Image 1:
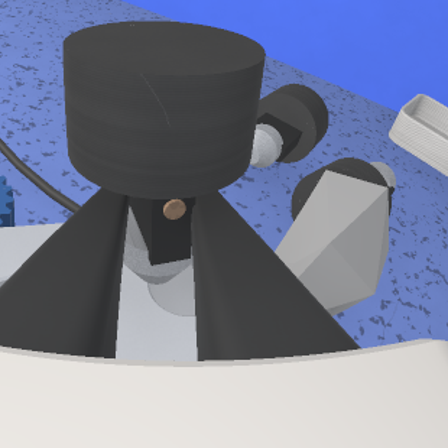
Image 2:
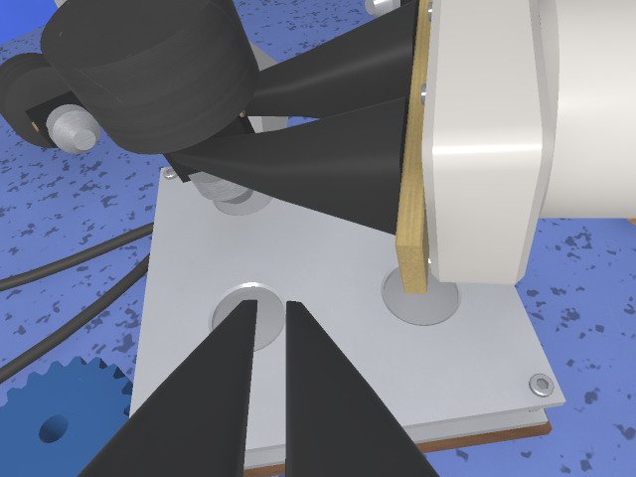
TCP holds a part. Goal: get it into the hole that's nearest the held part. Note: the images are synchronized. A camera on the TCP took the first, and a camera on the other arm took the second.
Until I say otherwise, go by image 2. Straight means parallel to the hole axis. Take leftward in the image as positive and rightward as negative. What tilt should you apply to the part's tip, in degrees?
9°
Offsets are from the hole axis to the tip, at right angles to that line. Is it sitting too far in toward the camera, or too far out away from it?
Too far in toward the camera
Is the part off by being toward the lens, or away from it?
Toward the lens, 12.8 mm.
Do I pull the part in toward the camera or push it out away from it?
Push it out away from the camera, 12.8 mm.
